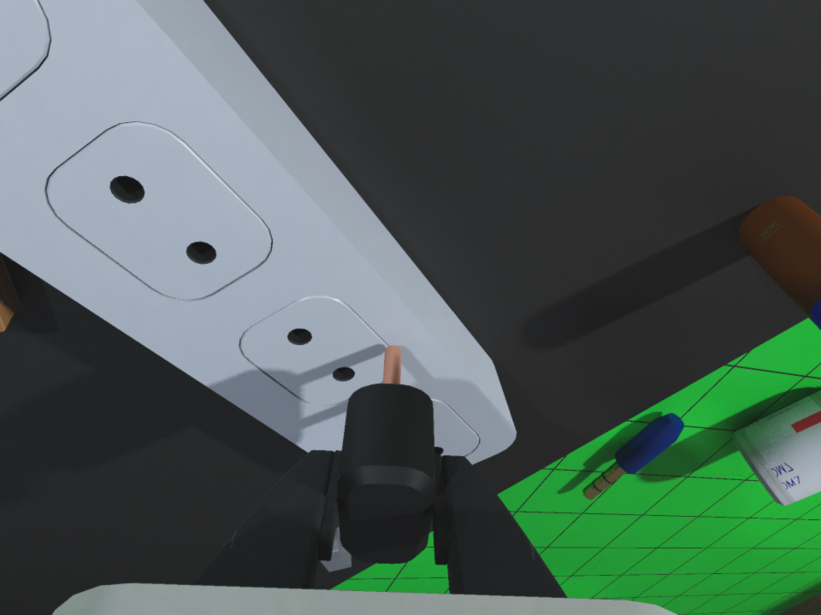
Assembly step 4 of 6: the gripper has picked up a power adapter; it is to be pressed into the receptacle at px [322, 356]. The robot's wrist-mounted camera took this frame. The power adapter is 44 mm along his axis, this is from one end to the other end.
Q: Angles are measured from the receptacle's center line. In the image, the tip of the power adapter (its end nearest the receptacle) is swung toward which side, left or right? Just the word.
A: right
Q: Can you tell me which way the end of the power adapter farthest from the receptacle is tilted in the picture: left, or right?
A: Left
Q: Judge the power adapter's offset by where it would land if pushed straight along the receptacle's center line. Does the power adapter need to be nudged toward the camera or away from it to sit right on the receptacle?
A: Toward it
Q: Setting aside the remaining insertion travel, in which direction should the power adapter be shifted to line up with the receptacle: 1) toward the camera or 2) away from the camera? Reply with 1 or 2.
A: 1
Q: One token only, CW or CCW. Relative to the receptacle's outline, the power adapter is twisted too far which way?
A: CW
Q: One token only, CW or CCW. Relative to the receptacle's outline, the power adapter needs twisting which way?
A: CCW
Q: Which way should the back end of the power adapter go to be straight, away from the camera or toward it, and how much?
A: Away from the camera, 4 degrees.
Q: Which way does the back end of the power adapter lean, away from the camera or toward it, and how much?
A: Toward the camera, 4 degrees.
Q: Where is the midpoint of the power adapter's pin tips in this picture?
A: [392, 375]
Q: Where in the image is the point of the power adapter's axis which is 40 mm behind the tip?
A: [385, 510]
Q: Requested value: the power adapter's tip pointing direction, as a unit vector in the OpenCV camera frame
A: [0.01, -0.64, 0.77]
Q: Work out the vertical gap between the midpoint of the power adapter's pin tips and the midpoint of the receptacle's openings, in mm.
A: 2.8 mm
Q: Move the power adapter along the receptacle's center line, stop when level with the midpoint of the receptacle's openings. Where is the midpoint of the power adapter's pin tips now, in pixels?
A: [390, 367]
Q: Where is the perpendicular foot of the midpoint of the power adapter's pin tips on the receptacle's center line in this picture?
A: [322, 364]
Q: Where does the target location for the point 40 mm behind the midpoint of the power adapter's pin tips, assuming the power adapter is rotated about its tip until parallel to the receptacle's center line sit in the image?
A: [413, 514]
